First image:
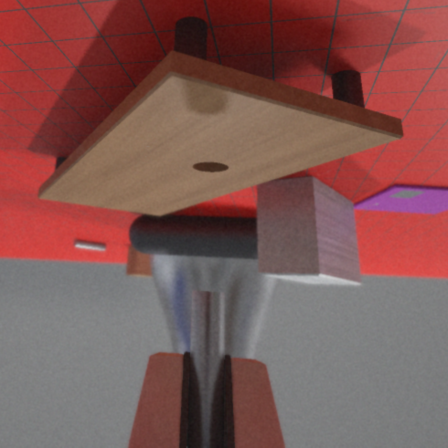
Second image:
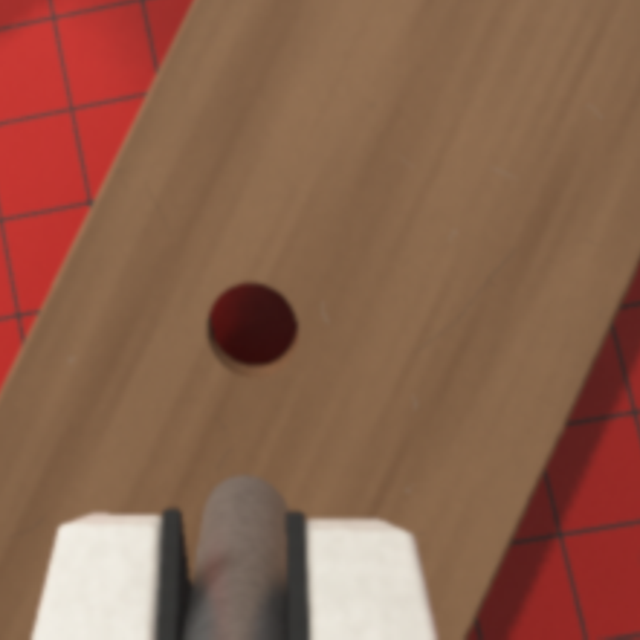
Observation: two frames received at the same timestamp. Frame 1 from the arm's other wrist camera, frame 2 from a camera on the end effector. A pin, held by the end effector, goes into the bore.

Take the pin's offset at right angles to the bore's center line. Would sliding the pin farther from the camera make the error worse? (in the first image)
No
